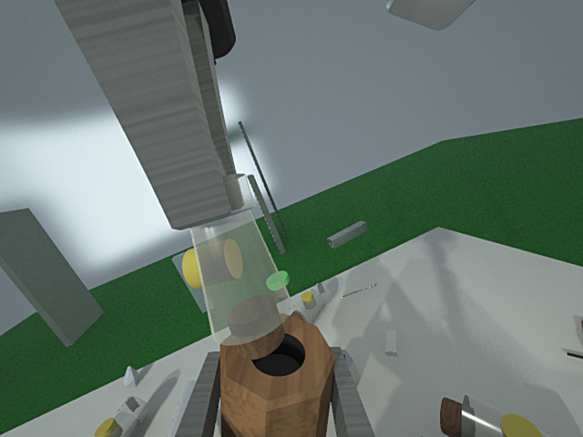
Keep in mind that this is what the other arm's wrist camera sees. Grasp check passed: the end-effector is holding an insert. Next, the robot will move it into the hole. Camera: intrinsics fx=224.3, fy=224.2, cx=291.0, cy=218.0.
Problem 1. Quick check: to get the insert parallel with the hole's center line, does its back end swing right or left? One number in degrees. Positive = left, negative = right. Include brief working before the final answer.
Tip at (261, 340)
50 mm back along its center line: (222, 224)
If it were straight, that would be at (266, 221)
The difference has a component of 45.1 px left
At about 2.77 px/mm, that's 45.1 / 2.77 = 16.3 mm
Its back end leans asin(16.3 / 50) = 19° that way, so its tip points right
So: -19
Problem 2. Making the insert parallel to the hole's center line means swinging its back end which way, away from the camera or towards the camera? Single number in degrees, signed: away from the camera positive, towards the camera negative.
-5
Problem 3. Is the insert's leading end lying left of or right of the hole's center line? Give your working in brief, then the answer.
Tip at (261, 340), hole at (278, 351)
Gap along the axis ≈ 5.2 mm
Pushed straight in, it lands at (261, 351)
Its miss has a component of 16.8 px left
Scale that way ≈ 2.44 px/mm
Offset = 16.8 / 2.44 = 6.9 mm
So: Left
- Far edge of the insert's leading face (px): (263, 326)
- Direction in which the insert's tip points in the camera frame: [0.27, 0.95, 0.14]
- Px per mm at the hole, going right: 2.4
